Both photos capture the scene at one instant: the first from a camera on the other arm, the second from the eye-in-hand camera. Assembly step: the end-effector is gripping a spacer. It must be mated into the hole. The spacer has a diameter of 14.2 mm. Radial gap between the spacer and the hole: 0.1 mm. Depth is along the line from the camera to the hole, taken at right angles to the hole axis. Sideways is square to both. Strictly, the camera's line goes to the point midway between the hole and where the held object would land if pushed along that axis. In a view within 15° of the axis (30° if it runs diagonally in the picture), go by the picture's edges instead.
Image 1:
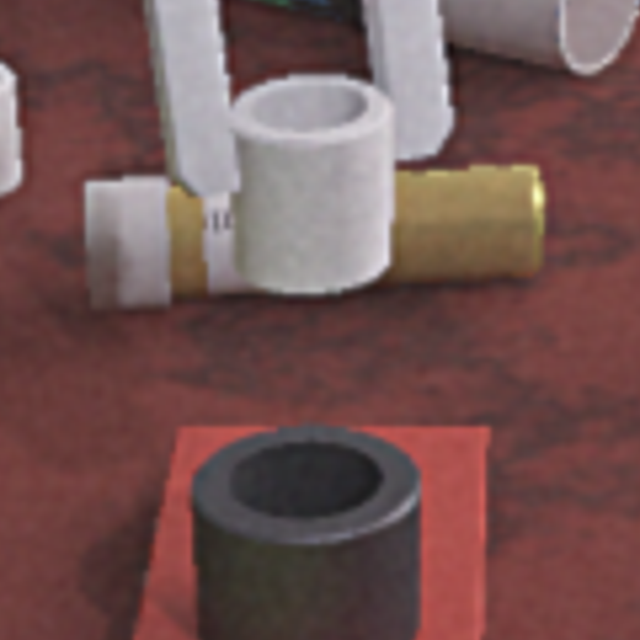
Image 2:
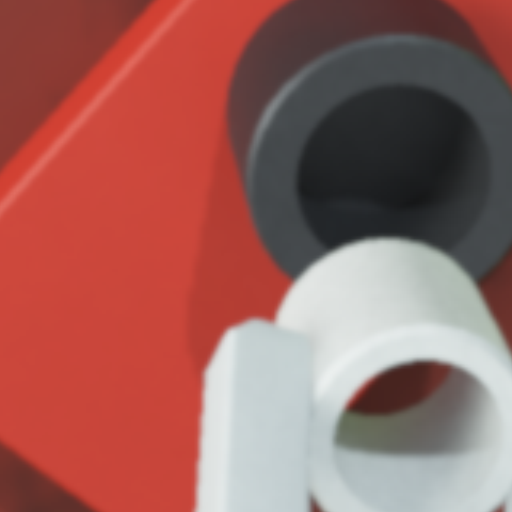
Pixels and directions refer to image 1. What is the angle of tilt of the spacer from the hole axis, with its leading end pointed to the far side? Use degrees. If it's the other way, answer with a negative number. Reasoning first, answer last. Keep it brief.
Leading end at (310, 256)
10 mm back along its center line: (309, 152)
If it were straight, that would be at (308, 151)
The difference has a component of 0.6 px to the near side
At about 4.69 px/mm, that's 0.6 / 4.69 = 0.1 mm
Its tail end leans asin(0.1 / 10) = 1° that way, so its leading end points to the far side
Final answer: +1

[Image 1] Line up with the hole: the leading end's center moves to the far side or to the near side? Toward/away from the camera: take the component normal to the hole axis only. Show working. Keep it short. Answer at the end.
Image 1: leading end at (310, 256), hole at (305, 479)
Image 2: leading end at (381, 342), hole at (394, 178)
Let g be the gap along the axis, d the offset away from image 1's camera, and s the offset to the right in image 1
s ≈ 0.9 mm
In image 1 it looks 19.9 mm out along the axis: 0.87 g + 0.5 d = 19.9
In image 2 it looks -5.2 mm across the axis (right is positive): -0.88 d - 0.48 s = -5.2
Solving: g = 19.8 mm, d = 5.4 mm
Final answer: near side

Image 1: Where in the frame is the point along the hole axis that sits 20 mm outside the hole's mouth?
(301, 282)

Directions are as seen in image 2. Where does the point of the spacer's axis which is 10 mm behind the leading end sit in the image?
(407, 409)

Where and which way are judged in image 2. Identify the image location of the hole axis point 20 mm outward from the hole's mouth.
(443, 287)

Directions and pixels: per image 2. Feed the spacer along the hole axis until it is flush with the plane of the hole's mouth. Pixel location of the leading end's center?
(339, 229)

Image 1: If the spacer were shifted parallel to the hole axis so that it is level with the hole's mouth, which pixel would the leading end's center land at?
(314, 450)
